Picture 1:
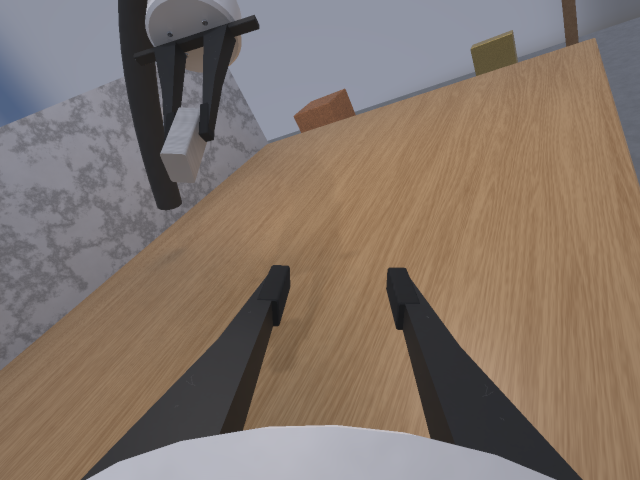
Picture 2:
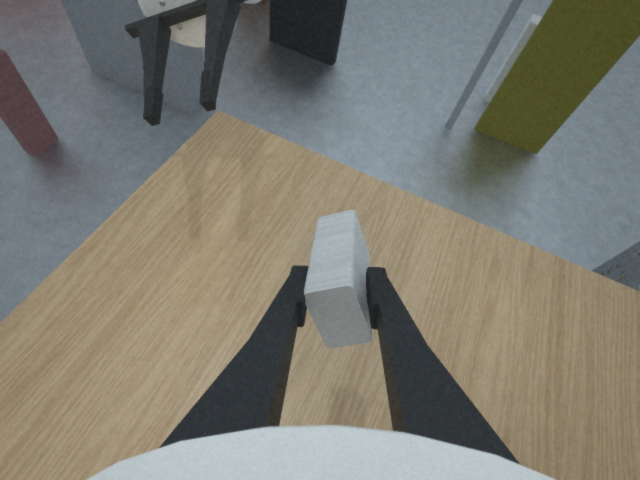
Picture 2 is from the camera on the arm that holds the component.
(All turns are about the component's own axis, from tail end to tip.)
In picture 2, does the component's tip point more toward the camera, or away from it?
away
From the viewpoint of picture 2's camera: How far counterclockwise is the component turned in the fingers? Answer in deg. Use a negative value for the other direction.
18.0
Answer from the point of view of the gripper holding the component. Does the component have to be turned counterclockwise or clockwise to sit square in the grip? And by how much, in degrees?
18.0° clockwise
